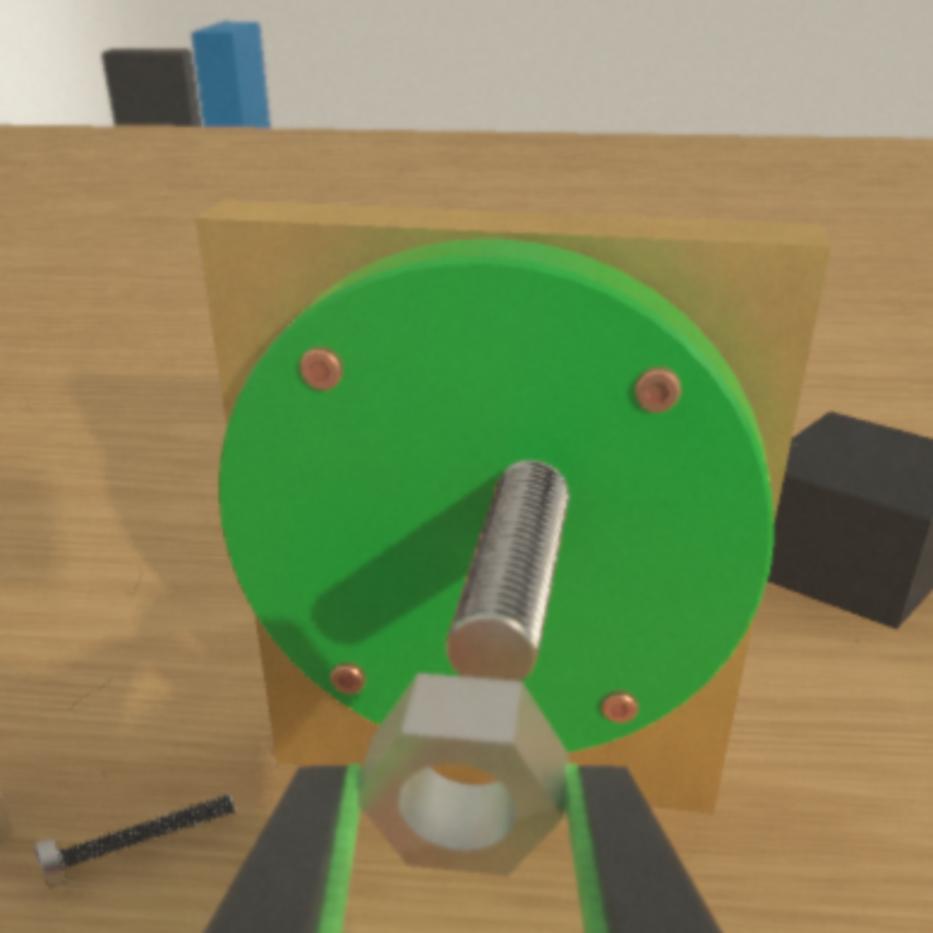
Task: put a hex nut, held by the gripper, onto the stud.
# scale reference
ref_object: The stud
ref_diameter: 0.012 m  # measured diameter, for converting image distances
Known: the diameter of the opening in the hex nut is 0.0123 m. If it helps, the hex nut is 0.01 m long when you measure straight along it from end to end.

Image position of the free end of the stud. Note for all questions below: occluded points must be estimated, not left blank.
(490, 654)
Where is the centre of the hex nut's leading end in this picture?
(469, 744)
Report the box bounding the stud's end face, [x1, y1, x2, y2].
[446, 616, 535, 690]
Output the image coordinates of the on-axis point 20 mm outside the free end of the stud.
(463, 757)
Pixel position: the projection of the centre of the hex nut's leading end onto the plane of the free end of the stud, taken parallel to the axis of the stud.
(494, 649)
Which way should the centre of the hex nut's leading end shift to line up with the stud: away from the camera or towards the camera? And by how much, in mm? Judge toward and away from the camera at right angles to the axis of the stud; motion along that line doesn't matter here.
1 mm away
